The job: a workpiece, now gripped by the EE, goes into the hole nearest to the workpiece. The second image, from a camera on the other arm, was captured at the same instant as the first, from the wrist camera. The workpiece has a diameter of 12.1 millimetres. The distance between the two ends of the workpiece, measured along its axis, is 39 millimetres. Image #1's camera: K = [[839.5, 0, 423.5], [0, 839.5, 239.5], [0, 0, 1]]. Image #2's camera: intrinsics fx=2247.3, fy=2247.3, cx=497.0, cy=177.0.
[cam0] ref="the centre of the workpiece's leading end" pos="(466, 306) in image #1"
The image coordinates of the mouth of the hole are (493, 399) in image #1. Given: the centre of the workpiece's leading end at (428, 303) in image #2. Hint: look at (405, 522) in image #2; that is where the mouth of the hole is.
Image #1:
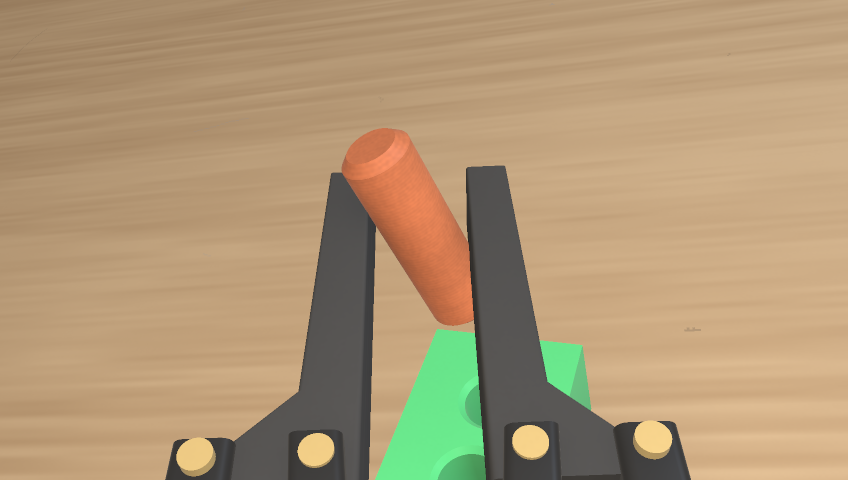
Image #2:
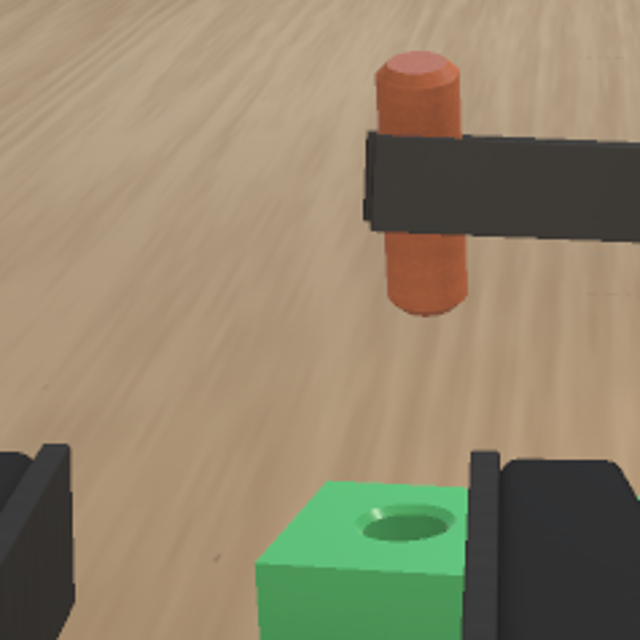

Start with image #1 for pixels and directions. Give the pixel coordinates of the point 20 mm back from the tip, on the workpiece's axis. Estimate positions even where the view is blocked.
(420, 230)
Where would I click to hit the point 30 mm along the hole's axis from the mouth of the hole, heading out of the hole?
(468, 303)
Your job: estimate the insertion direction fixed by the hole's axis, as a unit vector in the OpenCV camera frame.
[0.21, 0.74, 0.64]
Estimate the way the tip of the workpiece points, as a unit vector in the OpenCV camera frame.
[0.42, 0.69, 0.59]
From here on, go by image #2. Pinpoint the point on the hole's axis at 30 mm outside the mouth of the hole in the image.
(395, 333)
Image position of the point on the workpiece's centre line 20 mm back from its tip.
(422, 182)
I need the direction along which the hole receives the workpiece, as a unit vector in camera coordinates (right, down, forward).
[0.04, 0.97, 0.22]
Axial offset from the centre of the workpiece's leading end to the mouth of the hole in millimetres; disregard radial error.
34.5 mm
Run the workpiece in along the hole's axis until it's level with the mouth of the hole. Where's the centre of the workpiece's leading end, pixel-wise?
(438, 519)
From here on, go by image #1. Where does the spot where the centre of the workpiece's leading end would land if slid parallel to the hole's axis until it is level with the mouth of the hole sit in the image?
(495, 418)
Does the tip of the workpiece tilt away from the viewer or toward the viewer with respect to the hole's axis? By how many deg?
2.5 deg toward
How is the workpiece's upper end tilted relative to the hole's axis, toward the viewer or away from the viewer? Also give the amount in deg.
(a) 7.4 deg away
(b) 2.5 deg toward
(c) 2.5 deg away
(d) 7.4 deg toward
c
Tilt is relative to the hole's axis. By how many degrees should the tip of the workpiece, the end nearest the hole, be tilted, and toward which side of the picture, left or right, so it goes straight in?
12.1° to the left
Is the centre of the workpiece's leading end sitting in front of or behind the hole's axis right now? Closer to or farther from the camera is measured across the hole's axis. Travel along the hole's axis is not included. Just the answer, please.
in front
